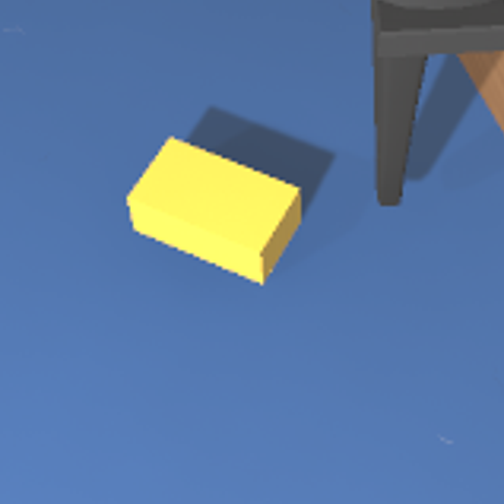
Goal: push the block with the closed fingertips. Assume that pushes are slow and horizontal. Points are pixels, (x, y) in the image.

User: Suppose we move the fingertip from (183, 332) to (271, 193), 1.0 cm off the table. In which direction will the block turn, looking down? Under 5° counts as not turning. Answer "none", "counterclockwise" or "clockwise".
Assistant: counterclockwise
